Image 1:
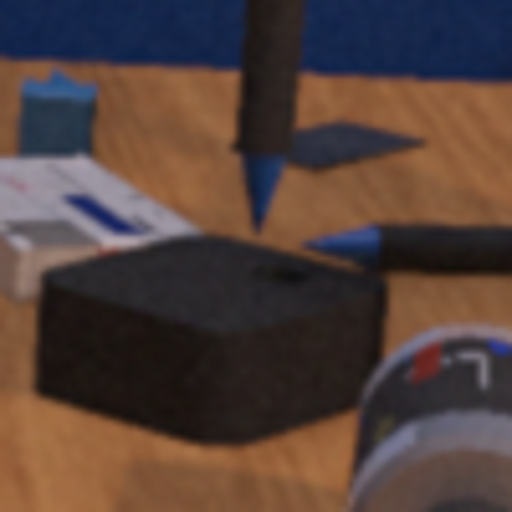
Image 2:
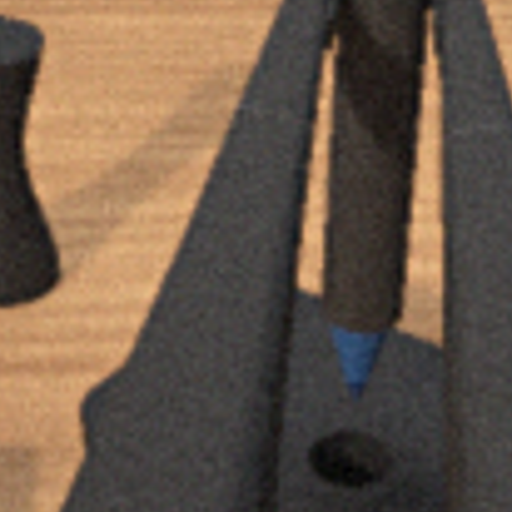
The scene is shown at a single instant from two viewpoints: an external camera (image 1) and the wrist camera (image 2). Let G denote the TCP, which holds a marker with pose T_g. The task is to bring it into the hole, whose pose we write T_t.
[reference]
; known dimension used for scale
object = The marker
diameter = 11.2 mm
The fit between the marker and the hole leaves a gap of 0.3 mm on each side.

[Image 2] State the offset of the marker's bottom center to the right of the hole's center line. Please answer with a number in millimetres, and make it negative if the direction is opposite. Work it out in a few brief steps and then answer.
Bottom at (355, 398), hole at (350, 458)
Gap along the axis ≈ 7.5 mm
Pushed straight in, it lands at (354, 436)
Its miss has a component of 3.5 px to the right
Scale that way ≈ 7.1 px/mm
Offset = 3.5 / 7.1 = 0.5 mm
Answer: 0.5

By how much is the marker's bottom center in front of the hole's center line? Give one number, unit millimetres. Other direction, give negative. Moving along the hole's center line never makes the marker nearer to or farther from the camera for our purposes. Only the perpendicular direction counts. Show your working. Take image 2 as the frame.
Image 2: bottom at (355, 398), hole at (350, 458)
Image 1: bottom at (257, 233), hole at (278, 275)
Let g be the gap along the axis, d the offset away from image 2's camera, and s the offset to the right in image 2
s ≈ 0.5 mm
In image 2 it looks 8.7 mm out along the axis: 0.73 g + 0.69 d = 8.7
In image 1 it looks -4.7 mm across the axis (right is positive): -1.0 d + 0.07 s = -4.7
Solving: g = 7.4 mm, d = 4.7 mm
Answer: -4.7

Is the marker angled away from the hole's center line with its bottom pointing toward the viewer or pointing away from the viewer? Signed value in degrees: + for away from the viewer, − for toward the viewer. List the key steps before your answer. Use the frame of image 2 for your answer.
If it were straight, the marker would be seen about 49° from end-on
It's seen about 50° from end-on
Its top leans 50 - 49 = 1° away from the viewer, so its bottom points toward the viewer
Answer: -1

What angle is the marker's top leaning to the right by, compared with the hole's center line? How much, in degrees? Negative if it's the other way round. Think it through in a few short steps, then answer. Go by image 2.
Bottom at (355, 398)
50 mm back along its center line: (377, 89)
If it were straight, that would be at (369, 89)
The difference has a component of 8.0 px to the right
At about 8.15 px/mm, that's 8.0 / 8.15 = 1.0 mm
Its top leans asin(1.0 / 50) = 1° that way, so its bottom points to the left
Answer: 1
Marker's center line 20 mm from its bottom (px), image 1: (265, 130)
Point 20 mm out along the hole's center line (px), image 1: (287, 172)
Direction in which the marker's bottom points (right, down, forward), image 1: [-0.08, 0.97, 0.25]
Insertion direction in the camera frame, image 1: [-0.08, 0.96, 0.27]
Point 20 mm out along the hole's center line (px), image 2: (354, 351)
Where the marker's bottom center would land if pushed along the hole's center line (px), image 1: (253, 271)

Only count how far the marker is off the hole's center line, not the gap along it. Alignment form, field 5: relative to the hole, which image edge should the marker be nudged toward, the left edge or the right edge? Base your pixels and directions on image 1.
Right edge
